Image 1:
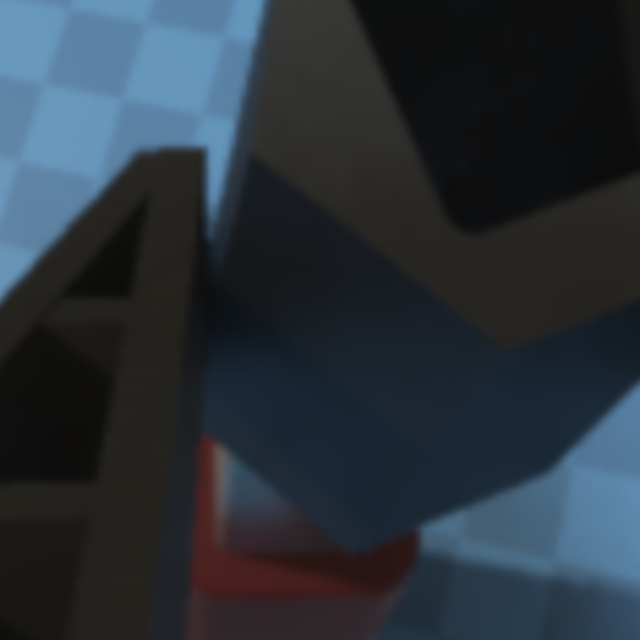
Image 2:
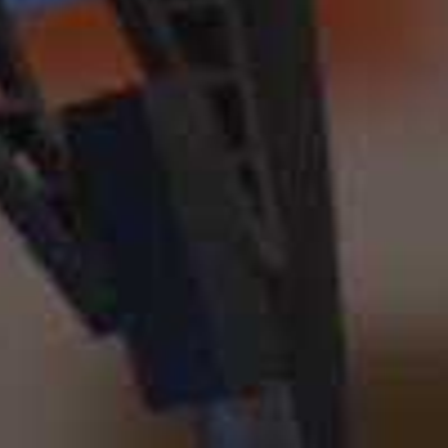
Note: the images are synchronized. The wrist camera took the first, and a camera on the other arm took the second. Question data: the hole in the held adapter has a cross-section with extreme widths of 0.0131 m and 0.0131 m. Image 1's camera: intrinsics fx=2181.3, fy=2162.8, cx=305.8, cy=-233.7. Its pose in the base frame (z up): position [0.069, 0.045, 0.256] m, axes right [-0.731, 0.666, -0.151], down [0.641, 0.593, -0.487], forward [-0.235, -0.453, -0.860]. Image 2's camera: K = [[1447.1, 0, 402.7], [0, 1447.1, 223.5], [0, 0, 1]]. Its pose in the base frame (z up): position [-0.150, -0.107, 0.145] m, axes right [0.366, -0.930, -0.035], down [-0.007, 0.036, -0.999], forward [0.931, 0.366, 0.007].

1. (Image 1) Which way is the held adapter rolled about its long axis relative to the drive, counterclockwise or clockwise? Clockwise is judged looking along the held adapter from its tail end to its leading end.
counterclockwise
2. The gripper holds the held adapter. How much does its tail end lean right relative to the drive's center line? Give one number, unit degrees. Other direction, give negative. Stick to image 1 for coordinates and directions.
3
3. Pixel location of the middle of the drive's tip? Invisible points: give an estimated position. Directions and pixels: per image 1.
(330, 323)
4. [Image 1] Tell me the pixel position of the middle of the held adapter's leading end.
(378, 341)
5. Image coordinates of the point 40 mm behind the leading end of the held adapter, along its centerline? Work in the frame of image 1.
(492, 126)
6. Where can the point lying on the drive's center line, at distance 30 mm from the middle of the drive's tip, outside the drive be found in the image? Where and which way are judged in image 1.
(367, 164)
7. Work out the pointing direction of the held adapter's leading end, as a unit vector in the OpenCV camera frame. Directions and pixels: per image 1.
[-0.10, 0.48, 0.87]
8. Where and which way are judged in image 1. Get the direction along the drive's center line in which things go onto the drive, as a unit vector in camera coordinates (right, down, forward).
[-0.05, 0.50, 0.87]
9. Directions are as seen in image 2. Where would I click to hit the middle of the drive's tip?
(235, 392)
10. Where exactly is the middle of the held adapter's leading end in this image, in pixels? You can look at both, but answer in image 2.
(214, 386)
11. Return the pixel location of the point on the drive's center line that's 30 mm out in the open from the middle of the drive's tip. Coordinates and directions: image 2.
(193, 212)
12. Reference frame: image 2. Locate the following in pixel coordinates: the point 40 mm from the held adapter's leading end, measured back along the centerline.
(144, 149)
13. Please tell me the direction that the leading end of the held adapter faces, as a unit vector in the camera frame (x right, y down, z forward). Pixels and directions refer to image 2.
[0.26, 0.96, 0.10]
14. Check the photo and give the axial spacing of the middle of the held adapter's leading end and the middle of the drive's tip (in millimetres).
1.6 mm
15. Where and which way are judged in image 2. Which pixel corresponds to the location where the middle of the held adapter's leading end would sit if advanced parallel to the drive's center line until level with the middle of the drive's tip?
(216, 396)
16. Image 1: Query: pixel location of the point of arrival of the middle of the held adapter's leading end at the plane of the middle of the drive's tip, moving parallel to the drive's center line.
(376, 348)
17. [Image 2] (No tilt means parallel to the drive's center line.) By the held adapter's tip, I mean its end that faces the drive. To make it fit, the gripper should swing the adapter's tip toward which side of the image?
Left
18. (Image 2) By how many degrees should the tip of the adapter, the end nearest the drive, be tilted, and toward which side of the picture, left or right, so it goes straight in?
3° to the left
